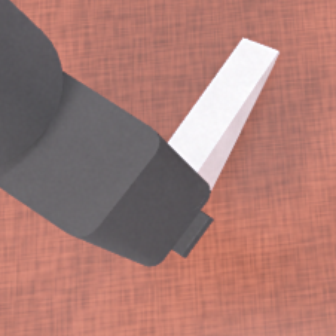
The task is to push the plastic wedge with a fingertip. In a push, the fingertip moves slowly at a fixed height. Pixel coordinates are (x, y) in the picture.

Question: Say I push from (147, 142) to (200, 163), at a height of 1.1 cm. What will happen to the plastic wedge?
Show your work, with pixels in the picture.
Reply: In the picture, it goes mostly right.
The center of mass is at (212, 128).
The push's line passes below the center of mass.
Pushing right, below the center of mass, turns it counterclockwise.
Answer: It slides, and turns counterclockwise by about 25° (seen from above).
